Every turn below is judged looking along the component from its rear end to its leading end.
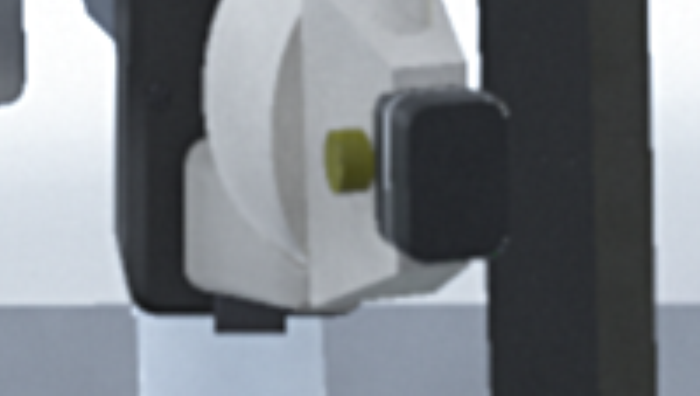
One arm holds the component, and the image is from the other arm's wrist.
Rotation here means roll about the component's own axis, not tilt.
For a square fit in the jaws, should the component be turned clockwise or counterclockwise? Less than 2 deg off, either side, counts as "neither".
Counterclockwise
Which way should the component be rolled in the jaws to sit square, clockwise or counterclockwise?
Counterclockwise
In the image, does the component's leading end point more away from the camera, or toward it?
Toward
